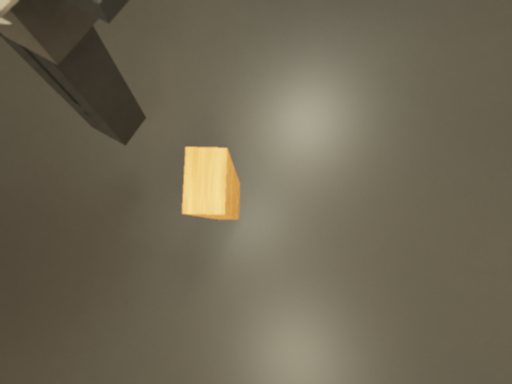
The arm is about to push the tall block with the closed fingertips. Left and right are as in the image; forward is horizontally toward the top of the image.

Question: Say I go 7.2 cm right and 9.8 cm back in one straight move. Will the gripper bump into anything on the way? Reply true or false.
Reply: true
